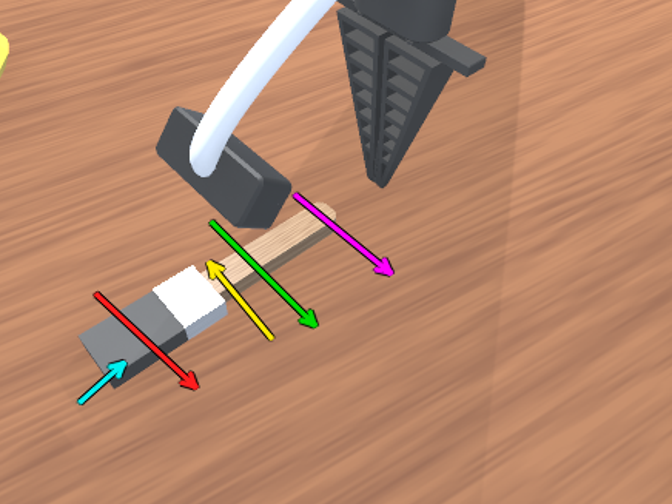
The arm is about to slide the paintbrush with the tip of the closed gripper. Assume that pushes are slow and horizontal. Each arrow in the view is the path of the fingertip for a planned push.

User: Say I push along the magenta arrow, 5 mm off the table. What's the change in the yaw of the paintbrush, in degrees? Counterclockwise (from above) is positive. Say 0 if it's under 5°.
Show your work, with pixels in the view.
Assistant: The push goes from (295, 195) to (390, 272).
In the view, it goes mostly right.
The center of mass is at (210, 289).
The push's line passes above the center of mass.
Pushing right, above the center of mass, turns it clockwise.
Answer: -23
